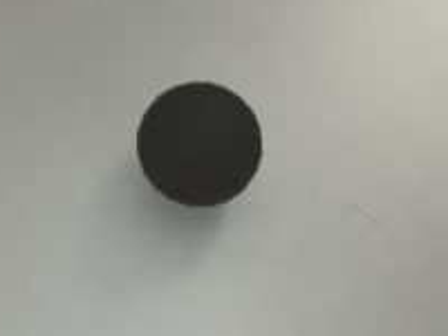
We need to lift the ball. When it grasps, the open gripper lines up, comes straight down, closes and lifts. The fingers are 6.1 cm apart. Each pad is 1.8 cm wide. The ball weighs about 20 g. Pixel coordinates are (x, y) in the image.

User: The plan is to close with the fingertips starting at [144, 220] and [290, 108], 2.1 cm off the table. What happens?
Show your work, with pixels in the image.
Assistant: Way in: clear.
The fingers overlap it by 1.9 cm from their tips.
Width at the pads: 3.8 cm
Once gripped, the pads press on it about 10° from head-on.
Weight: about 20 g
Center of mass: [199, 143], 0.9 cm horizontally from the middle of where it's gripped
The pads can hold that.
Answer: It's held firmly, and lifts cleanly.
